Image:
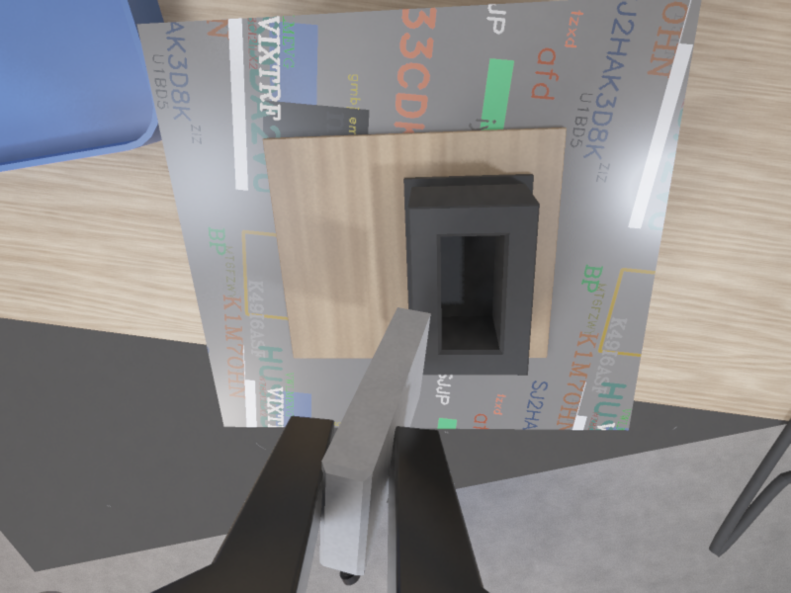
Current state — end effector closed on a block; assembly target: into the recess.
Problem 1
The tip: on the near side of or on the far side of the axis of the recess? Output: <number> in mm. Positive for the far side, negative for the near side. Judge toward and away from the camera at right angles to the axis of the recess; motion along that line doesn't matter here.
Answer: 8.5
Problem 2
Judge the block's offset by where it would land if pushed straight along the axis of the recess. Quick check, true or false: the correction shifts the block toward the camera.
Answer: True
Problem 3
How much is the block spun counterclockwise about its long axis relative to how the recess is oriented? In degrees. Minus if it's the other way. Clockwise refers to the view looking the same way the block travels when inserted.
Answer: -8
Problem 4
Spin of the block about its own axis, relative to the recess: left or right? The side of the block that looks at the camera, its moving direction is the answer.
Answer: Right
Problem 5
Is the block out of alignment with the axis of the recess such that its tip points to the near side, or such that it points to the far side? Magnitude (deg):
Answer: 3° to the near side
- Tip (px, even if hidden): (409, 350)
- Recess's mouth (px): (471, 297)
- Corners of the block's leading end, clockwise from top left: (402, 309), (426, 314), (417, 389), (394, 384)
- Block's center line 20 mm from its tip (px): (388, 406)
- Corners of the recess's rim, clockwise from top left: (440, 237), (505, 236), (500, 351), (441, 351)
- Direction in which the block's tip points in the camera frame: [0.23, -0.45, 0.86]
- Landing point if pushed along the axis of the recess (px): (411, 330)
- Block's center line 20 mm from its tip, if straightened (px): (405, 403)
